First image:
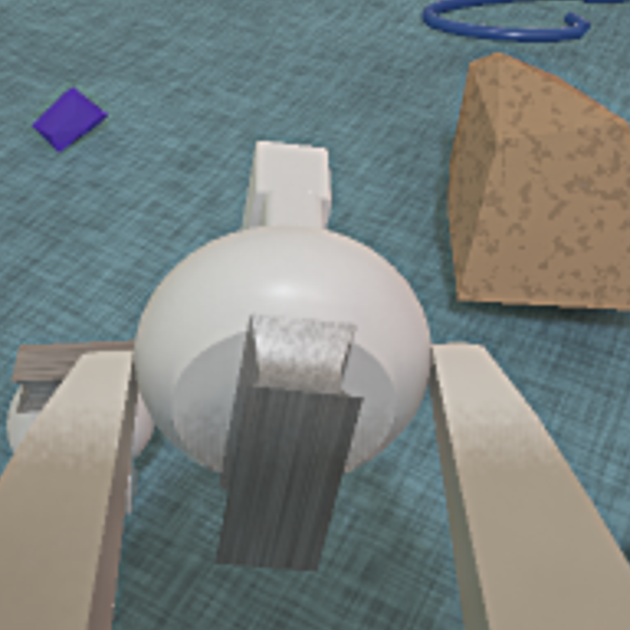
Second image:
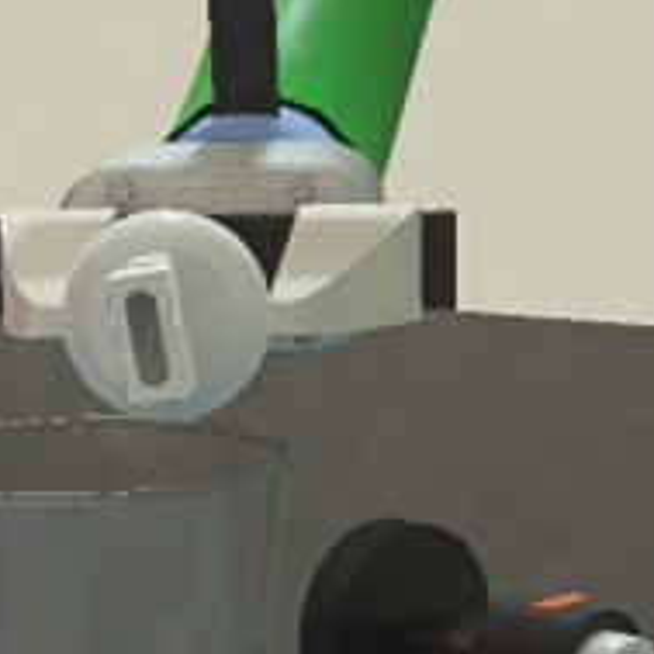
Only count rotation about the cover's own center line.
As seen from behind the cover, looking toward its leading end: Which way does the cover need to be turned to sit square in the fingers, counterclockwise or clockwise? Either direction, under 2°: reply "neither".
counterclockwise
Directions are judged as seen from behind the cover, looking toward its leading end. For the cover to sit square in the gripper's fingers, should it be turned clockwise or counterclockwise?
counterclockwise
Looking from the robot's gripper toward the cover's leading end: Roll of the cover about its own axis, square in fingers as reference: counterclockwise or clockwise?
clockwise
